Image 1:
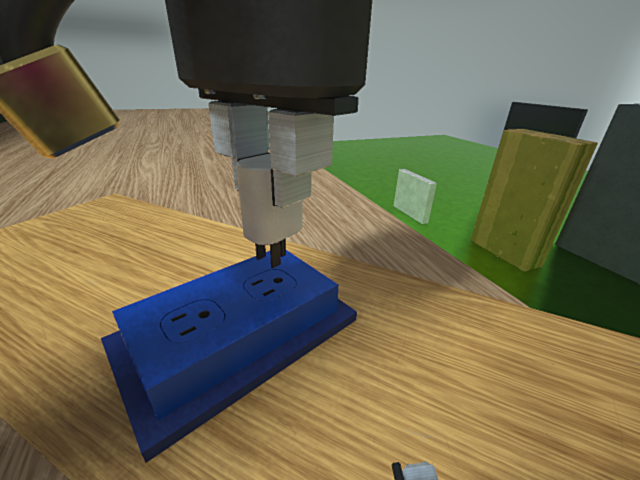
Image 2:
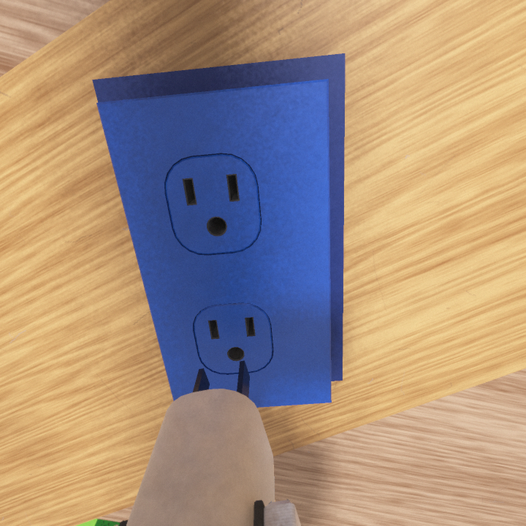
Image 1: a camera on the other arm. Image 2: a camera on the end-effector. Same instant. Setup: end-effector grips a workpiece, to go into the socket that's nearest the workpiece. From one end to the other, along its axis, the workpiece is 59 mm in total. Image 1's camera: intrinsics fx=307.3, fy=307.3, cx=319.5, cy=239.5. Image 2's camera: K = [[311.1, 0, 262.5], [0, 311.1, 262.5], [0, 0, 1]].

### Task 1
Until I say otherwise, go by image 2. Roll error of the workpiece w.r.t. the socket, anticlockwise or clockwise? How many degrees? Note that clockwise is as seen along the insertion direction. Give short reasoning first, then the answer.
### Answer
Across its tip, its midline runs from (207, 388) to (251, 380)
Matched to the socket, that would run from (206, 386) to (252, 383)
So it's rolled about 8° anticlockwise
Answer: anticlockwise, 8°
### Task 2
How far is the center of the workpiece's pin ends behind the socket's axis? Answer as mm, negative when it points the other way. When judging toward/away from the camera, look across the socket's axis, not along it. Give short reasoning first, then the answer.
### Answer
Image 2: tip at (229, 384), socket at (233, 340)
Image 1: tip at (275, 258), socket at (270, 283)
Let g be the gap along the axis, d the offset away from image 2's camera, and s the offset to the right in image 2
s ≈ 0.6 mm
In image 2 it looks 13.3 mm out along the axis: 0.59 g + 0.81 d = 13.3
In image 1 it looks 3.9 mm across the axis (right is positive): 0.95 d - 0.3 s = 3.9
Solving: g = 16.6 mm, d = 4.3 mm
Answer: +4.3
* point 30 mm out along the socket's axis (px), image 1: (267, 241)
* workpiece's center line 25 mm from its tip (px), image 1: (273, 220)
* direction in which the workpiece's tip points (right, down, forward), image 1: [-0.03, 0.88, 0.48]
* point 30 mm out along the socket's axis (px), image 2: (223, 409)
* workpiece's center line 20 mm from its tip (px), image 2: (221, 444)
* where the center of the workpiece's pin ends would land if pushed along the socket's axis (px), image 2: (234, 350)
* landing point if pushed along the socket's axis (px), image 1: (276, 281)
